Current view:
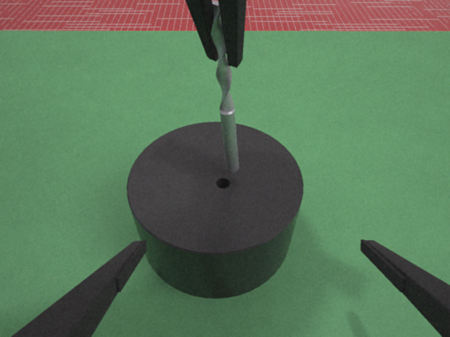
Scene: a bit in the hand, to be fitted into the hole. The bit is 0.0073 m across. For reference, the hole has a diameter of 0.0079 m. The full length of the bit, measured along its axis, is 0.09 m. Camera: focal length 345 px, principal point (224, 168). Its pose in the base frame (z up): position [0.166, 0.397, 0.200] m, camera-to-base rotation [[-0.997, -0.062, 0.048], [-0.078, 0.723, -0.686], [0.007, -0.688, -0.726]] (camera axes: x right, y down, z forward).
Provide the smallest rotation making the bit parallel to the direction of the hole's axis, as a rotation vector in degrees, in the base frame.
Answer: [-3, -5, 0]
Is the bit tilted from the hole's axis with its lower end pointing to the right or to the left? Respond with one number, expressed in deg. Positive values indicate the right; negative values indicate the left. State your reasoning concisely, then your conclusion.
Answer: Lower end at (232, 168)
50 mm back along its center line: (225, 92)
If it were straight, that would be at (235, 94)
The difference has a component of 9.7 px to the left
At about 2.14 px/mm, that's 9.7 / 2.14 = 4.5 mm
Its top leans asin(4.5 / 50) = 5° that way, so its lower end points to the right
=> 5
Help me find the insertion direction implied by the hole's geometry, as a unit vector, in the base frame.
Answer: [0.00, 0.00, -1.00]
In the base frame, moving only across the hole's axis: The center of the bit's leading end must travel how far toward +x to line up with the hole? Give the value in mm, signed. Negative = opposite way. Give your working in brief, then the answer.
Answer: Move to the right ≈ -5.3 mm, along [-1.00, -0.06, 0.00]
Move further from the camera ≈ -6.3 mm, along [0.06, -1.00, 0.00]
x: -5.3 × -1.0 + -6.3 × 0.06 = 4.9 mm
=> 4.9
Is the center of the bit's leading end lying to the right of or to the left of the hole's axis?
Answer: right
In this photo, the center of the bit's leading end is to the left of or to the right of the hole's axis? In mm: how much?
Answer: 5.3 mm right
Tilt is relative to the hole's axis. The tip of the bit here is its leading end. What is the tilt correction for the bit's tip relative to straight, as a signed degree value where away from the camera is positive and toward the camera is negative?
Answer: +3°
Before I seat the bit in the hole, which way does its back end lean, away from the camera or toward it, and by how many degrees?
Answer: Away from the camera, by 3 degrees.
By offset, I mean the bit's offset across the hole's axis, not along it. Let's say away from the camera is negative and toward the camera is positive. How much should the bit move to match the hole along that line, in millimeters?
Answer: +6.3 mm
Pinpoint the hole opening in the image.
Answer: (223, 183)
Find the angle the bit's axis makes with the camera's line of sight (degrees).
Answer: 46
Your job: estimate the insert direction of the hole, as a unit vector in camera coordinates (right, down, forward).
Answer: [-0.01, 0.69, 0.73]
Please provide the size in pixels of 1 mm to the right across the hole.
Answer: 1.8
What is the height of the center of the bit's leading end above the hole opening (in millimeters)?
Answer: 5.6
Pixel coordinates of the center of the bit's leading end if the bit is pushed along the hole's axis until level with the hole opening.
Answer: (232, 175)
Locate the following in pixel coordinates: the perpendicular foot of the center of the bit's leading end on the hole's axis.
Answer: (223, 176)
